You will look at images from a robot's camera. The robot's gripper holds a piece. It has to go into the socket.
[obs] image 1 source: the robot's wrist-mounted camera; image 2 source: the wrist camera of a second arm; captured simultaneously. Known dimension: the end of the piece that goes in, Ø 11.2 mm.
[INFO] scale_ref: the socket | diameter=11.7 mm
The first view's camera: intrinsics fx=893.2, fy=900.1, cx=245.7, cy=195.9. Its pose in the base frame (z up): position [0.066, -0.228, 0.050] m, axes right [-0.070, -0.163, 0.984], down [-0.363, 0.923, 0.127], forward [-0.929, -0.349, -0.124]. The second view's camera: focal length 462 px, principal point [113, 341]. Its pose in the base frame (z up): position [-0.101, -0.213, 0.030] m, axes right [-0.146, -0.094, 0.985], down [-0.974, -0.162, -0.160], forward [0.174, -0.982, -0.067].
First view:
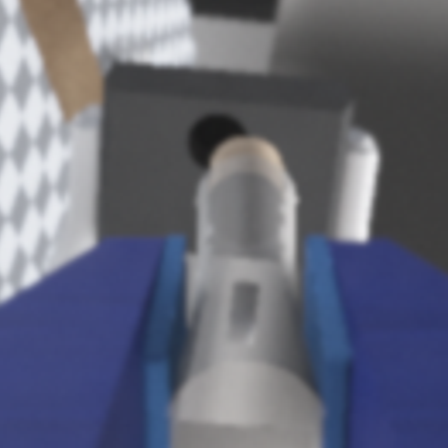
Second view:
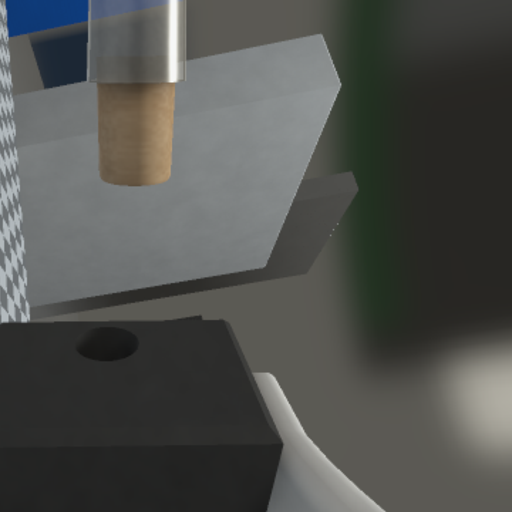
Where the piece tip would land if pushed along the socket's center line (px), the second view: [132, 329]
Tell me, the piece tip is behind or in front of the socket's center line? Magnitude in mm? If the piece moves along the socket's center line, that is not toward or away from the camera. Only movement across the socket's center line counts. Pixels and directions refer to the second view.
5 mm behind
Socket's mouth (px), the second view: [106, 343]
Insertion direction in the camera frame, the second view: [0.01, 0.85, 0.53]
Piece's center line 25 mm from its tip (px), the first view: [246, 233]
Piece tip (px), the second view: [134, 178]
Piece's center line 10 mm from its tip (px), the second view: [135, 107]
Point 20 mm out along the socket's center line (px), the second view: [104, 235]
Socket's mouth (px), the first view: [217, 143]
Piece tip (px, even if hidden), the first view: [246, 170]
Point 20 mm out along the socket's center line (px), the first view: [214, 179]
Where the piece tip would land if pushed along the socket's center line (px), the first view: [246, 120]
